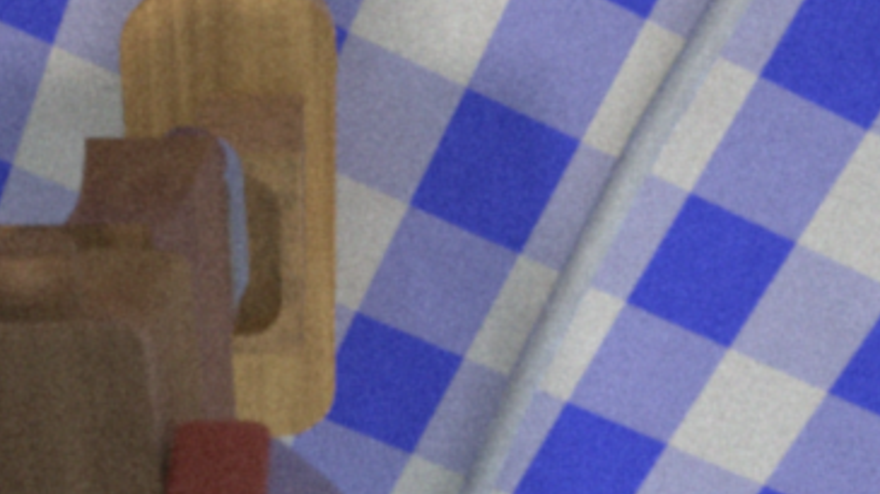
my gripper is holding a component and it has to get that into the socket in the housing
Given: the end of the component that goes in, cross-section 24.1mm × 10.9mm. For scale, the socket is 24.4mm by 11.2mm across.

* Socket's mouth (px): (242, 258)
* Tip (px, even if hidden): (207, 220)
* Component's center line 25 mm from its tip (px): (169, 281)
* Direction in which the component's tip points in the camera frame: [0.10, -0.46, 0.88]
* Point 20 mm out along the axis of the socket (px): (234, 305)
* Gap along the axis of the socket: 9.9 mm
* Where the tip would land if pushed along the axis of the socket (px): (212, 200)
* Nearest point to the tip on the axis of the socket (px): (238, 280)
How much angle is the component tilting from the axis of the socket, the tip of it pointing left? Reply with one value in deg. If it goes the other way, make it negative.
-5
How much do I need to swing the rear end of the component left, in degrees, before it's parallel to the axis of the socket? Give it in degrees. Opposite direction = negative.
-5
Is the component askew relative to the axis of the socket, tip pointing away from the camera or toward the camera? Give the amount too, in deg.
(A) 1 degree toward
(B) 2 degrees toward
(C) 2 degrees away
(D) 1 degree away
B
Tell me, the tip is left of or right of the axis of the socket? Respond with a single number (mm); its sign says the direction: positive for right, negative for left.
-6.0
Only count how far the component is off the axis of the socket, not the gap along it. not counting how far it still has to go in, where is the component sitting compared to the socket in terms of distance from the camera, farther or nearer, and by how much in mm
nearer, 7.3 mm
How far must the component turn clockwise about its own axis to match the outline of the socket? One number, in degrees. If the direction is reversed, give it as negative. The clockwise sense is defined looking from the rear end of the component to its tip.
2
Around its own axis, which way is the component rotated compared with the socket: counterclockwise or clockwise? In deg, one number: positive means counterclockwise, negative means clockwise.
2
